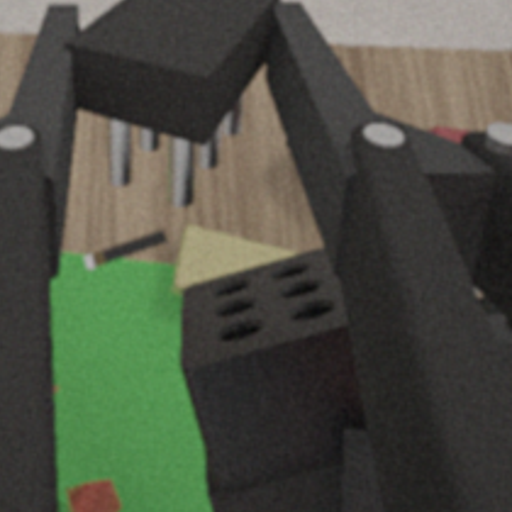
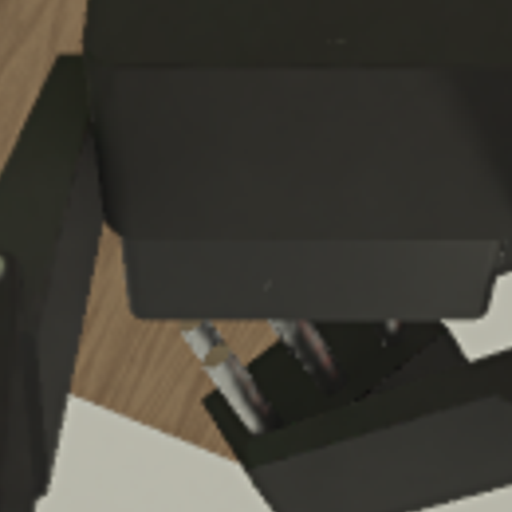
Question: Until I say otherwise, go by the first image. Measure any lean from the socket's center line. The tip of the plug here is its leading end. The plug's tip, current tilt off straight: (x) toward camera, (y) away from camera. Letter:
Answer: y
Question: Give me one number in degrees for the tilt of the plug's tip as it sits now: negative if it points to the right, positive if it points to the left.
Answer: +15.9°
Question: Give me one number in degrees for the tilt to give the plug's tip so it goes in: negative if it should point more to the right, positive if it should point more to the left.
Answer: -15.9°
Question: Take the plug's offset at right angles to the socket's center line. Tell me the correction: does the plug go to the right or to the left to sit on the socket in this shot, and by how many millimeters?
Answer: To the right, 7.7 millimeters
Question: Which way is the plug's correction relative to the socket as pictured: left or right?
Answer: Right
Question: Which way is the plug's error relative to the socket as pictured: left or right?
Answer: Left
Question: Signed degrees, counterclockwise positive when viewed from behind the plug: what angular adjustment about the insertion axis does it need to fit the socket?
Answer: +27.8
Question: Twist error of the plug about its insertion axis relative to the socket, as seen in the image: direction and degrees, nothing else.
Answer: clockwise 27.8°
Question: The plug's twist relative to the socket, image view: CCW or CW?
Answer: CW
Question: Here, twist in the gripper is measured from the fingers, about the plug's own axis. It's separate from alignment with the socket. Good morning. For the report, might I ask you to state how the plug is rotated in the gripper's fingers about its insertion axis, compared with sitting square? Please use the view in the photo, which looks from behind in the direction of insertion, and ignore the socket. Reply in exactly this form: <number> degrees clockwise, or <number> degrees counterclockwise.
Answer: 27.9 degrees clockwise
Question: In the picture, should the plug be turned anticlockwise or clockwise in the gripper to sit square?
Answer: anticlockwise
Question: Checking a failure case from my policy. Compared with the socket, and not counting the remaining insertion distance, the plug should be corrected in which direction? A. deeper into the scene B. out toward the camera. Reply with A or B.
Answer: B
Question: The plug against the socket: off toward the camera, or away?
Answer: away
